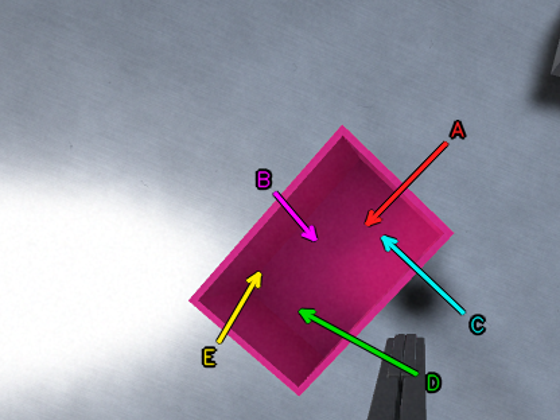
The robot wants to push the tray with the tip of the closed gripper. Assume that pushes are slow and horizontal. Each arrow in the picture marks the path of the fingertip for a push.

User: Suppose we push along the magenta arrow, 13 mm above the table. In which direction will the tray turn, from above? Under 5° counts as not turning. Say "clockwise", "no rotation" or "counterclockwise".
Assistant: no rotation
